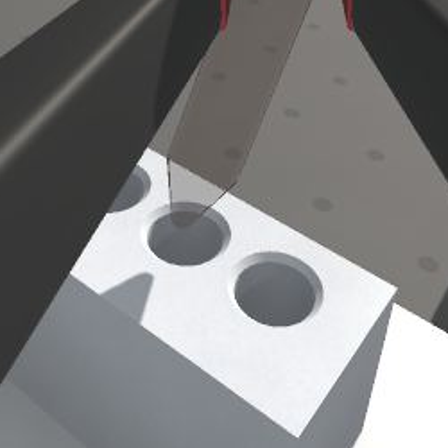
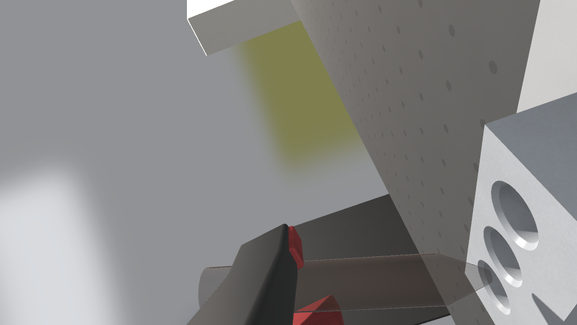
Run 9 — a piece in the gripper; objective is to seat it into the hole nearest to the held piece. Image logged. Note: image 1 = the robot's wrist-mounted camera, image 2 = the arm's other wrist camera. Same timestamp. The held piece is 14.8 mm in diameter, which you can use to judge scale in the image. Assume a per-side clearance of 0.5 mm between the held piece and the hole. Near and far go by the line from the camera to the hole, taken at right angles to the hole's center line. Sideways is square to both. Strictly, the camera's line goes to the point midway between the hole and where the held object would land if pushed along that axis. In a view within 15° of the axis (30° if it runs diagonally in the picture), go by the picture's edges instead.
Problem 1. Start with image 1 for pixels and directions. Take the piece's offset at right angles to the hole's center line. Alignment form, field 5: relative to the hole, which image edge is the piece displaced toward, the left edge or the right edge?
Left edge
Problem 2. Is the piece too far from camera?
No
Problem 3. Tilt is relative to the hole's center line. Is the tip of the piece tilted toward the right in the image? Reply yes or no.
no
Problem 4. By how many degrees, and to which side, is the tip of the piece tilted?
13° to the left
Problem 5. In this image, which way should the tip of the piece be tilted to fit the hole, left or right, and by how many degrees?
Right, 13 degrees
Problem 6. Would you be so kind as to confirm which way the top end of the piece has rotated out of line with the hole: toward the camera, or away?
Away
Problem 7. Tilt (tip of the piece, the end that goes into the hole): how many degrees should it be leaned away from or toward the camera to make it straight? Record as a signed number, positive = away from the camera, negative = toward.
5°
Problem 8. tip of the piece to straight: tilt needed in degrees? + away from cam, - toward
+5°
